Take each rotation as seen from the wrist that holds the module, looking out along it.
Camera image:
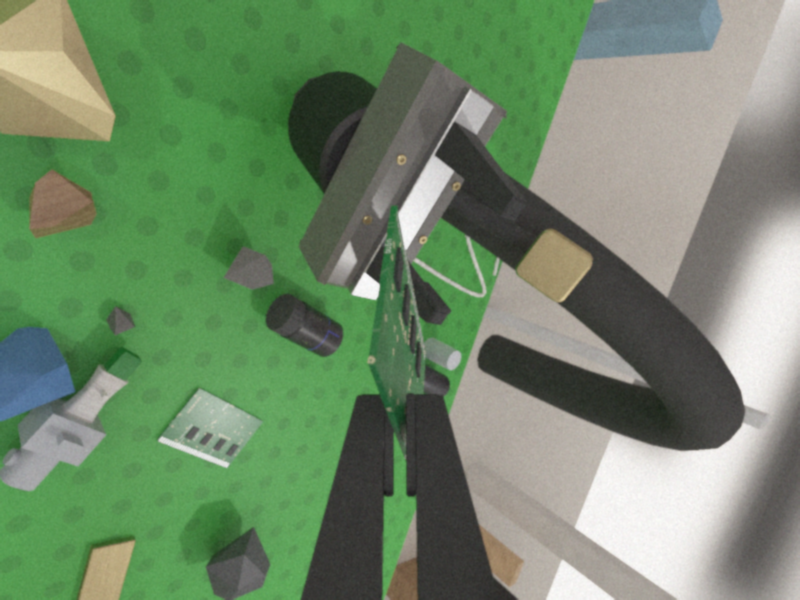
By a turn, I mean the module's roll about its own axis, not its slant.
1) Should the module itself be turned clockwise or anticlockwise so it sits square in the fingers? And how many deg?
8.5° clockwise
